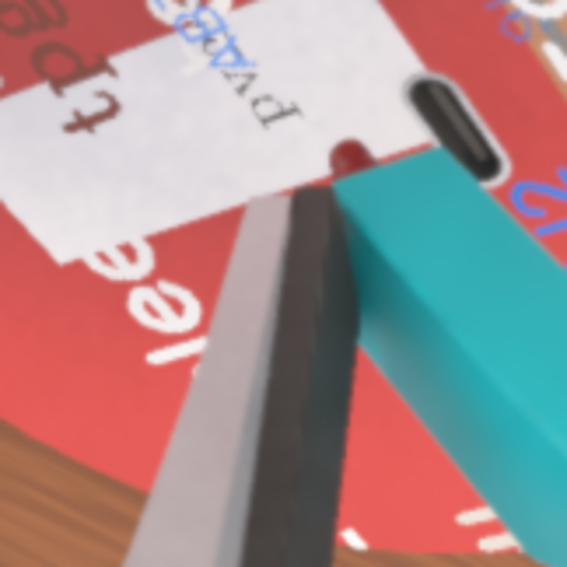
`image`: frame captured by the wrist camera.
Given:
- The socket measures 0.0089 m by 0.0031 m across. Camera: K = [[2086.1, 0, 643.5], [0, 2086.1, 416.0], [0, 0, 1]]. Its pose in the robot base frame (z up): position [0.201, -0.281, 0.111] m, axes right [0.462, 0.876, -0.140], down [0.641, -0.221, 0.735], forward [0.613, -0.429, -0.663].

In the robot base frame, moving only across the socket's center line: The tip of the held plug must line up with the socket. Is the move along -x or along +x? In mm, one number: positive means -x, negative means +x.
-2.4
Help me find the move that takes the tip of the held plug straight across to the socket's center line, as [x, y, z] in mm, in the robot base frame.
[2.4, 4.4, 0.0]
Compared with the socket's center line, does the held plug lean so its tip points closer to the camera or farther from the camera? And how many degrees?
Farther, 26 deg
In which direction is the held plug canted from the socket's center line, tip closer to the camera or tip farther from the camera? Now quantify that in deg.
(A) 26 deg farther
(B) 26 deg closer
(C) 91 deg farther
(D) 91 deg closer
A
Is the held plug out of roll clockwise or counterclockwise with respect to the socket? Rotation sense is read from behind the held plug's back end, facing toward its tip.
Clockwise
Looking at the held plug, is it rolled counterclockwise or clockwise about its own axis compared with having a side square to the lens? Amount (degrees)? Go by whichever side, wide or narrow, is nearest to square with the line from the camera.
Clockwise, 26 deg
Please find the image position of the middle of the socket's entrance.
[456, 130]
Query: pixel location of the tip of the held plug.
[354, 196]
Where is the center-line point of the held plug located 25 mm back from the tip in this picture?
[530, 392]
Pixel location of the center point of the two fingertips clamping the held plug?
[507, 243]
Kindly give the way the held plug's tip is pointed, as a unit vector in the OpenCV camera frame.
[-0.48, -0.50, 0.73]
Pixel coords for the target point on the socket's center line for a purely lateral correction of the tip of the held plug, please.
[433, 204]
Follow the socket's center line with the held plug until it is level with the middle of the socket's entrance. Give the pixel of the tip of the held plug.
[380, 123]
